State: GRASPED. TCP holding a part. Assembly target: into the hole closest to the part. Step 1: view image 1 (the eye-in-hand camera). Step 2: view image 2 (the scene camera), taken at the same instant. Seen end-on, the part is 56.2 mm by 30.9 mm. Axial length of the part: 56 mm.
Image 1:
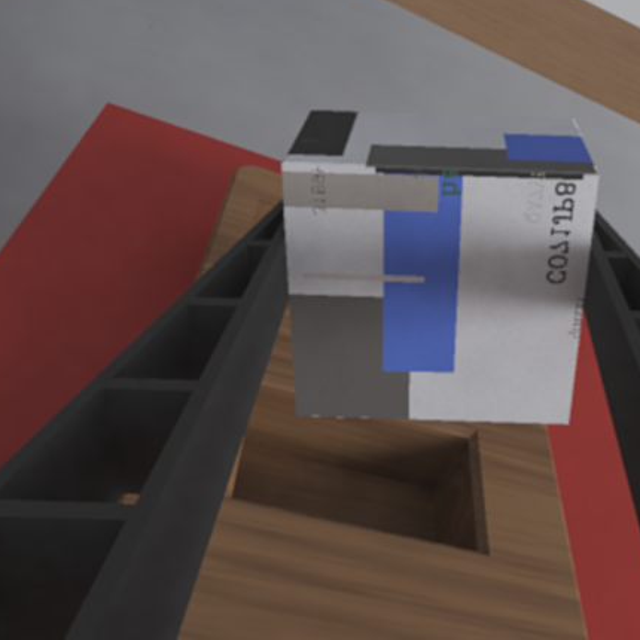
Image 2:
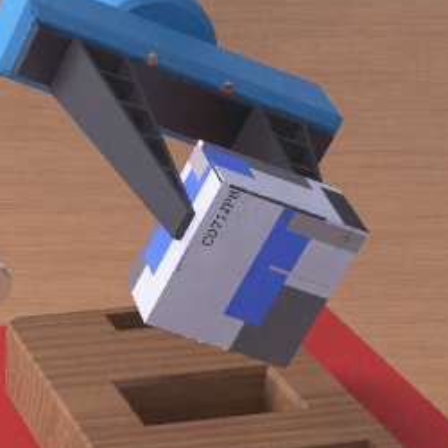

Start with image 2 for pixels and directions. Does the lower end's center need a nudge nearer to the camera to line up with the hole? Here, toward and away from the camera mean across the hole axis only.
no
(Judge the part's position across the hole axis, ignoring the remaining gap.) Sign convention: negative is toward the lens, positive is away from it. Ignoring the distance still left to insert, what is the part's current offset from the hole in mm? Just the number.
-4.4
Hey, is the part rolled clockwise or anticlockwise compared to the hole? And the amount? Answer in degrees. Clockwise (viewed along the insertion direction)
4.9 degrees clockwise
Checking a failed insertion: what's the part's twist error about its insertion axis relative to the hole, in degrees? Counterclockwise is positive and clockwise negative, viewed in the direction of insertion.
-4.9°
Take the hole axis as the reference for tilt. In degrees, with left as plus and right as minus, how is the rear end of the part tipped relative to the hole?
-23.1°
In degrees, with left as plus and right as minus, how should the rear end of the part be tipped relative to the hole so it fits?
+23.1°
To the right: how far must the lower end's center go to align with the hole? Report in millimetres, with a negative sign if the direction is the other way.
3.7
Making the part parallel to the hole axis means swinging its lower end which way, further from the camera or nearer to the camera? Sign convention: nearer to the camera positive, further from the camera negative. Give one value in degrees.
-0.1
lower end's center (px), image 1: [433, 375]
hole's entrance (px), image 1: [365, 459]
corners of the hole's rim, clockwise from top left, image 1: [258, 377], [471, 433], [481, 547], [233, 491]
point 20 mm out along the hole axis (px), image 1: [397, 405]
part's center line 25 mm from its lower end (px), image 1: [437, 278]
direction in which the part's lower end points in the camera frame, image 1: [-0.03, 0.91, 0.41]
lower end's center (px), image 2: [204, 323]
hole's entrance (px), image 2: [209, 394]
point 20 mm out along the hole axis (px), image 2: [213, 343]
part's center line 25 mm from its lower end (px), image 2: [239, 263]
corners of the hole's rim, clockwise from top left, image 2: [117, 382], [266, 367], [303, 406], [147, 423]
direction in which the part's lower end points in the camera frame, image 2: [-0.39, 0.77, 0.51]
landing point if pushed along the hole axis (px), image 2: [198, 398]
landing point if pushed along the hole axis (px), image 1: [386, 455]
